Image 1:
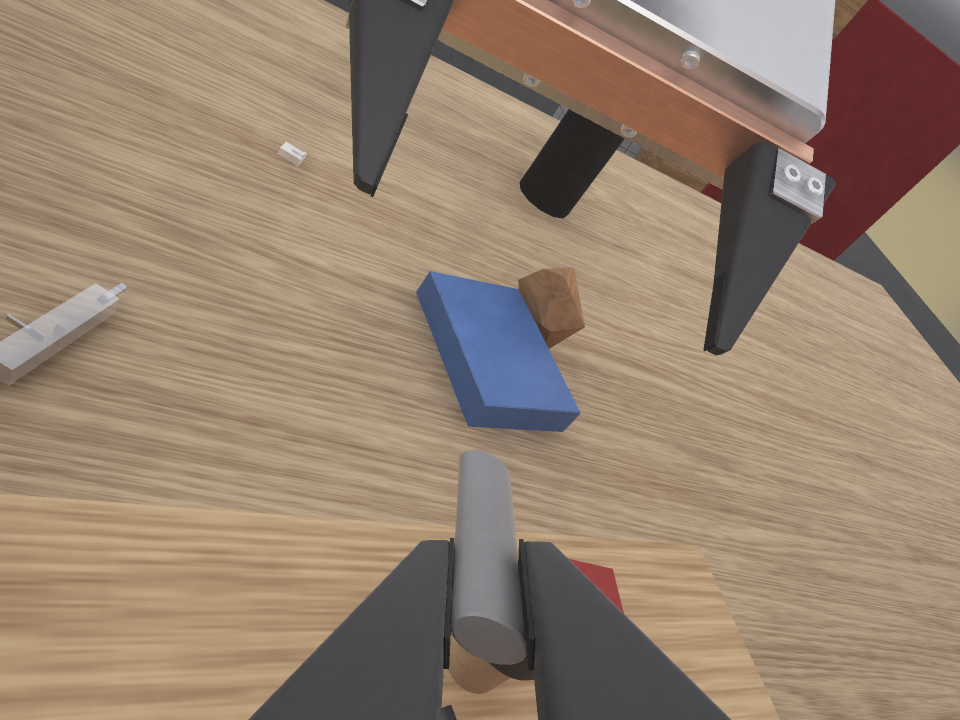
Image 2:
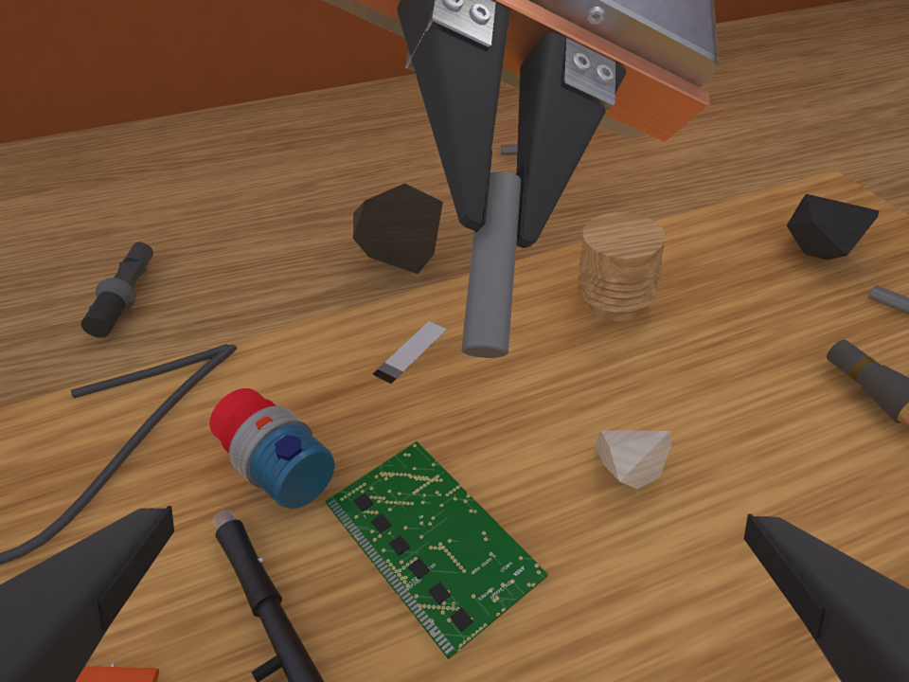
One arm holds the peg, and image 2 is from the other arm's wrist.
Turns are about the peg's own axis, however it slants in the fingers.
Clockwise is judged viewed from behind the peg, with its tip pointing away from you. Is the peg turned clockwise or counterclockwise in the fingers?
Clockwise
